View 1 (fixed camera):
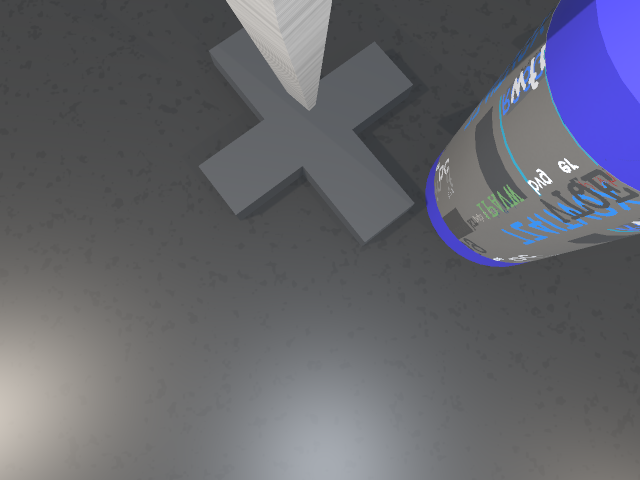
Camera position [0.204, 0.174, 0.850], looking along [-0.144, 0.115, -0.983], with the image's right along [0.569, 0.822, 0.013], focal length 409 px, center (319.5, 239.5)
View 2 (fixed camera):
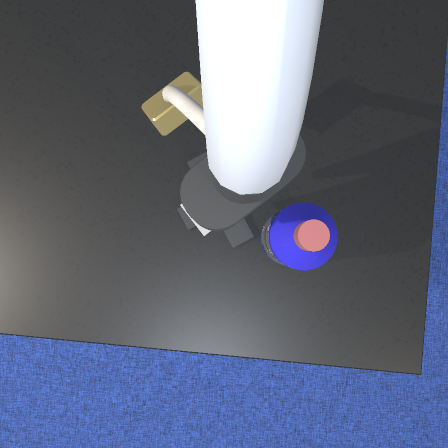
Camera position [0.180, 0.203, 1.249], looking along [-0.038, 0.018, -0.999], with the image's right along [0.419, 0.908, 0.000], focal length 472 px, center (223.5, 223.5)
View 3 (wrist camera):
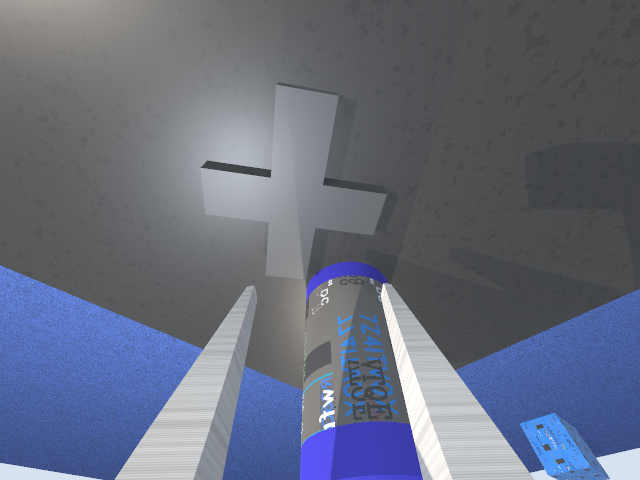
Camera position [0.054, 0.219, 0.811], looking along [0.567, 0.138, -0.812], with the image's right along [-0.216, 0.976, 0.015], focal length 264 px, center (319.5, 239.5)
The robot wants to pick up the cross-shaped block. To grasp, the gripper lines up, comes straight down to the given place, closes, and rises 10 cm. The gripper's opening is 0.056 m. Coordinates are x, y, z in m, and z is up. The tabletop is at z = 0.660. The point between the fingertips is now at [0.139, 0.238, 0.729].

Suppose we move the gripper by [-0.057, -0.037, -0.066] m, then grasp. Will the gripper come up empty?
Yes
